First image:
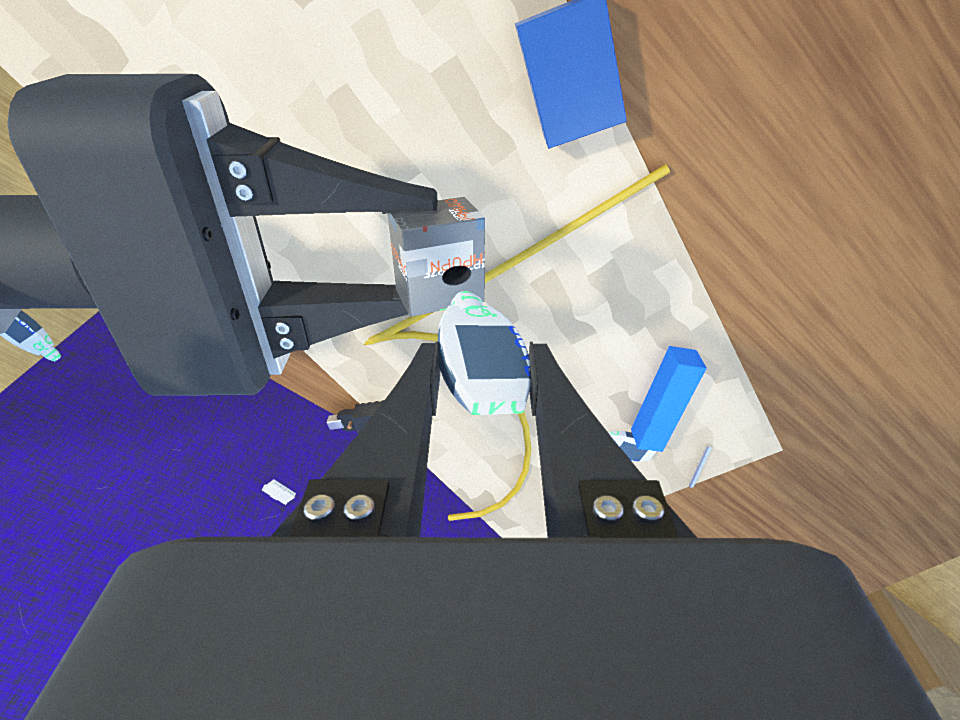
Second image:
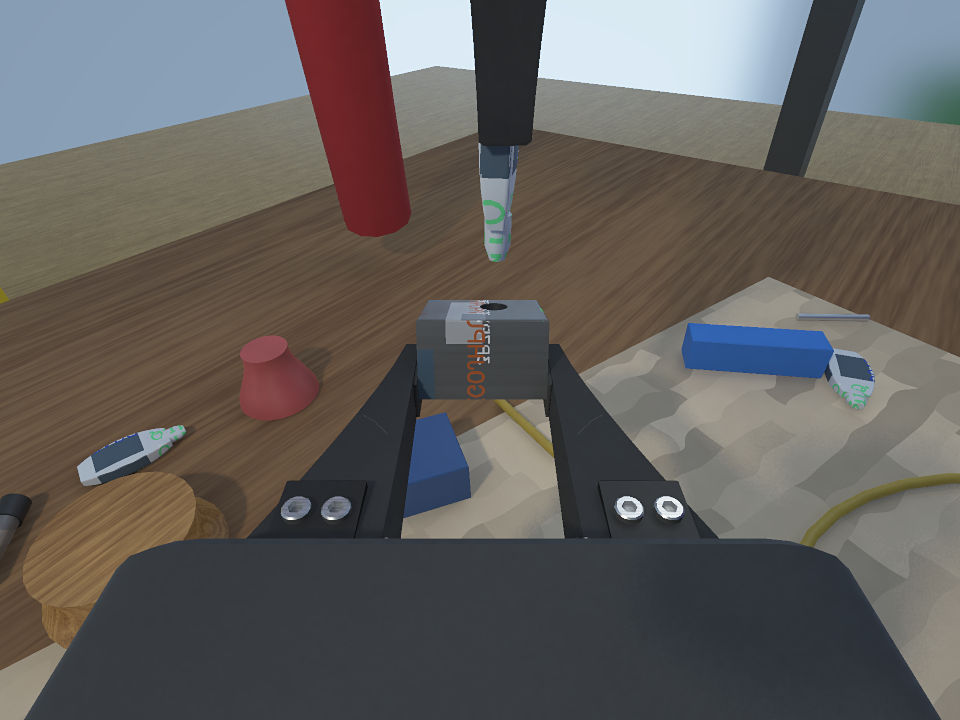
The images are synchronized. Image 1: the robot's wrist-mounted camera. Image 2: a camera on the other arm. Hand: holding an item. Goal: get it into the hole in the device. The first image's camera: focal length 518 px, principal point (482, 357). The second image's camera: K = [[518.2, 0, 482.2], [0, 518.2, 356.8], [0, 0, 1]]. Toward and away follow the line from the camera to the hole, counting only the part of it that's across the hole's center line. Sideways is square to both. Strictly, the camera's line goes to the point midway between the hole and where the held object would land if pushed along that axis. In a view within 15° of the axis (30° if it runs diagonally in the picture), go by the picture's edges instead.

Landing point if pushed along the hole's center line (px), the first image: (451, 278)
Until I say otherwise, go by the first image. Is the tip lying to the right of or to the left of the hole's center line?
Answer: Left
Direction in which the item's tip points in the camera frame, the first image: [-0.18, -0.61, 0.77]
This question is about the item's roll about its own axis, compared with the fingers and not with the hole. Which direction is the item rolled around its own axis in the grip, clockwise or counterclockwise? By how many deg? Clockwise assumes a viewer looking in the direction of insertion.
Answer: Clockwise, 8 deg
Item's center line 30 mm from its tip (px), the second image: (500, 152)
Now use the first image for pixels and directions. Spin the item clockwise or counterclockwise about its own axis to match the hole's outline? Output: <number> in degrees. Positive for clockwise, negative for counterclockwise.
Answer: -7
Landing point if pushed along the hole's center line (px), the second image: (496, 307)
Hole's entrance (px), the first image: (456, 275)
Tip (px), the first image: (464, 296)
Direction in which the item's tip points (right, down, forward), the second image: [-0.02, 0.89, 0.45]
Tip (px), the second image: (497, 258)
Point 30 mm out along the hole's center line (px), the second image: (494, 207)
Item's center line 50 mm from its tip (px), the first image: (491, 383)
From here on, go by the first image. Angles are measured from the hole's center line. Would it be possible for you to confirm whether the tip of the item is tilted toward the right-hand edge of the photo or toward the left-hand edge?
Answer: It is tilted toward the right-hand edge.
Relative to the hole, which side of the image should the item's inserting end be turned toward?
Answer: Left
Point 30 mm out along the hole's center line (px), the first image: (484, 313)
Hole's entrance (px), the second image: (493, 306)
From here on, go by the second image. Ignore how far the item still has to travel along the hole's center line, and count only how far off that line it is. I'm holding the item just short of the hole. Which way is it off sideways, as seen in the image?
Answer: Right.
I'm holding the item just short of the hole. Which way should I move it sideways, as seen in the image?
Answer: Left.
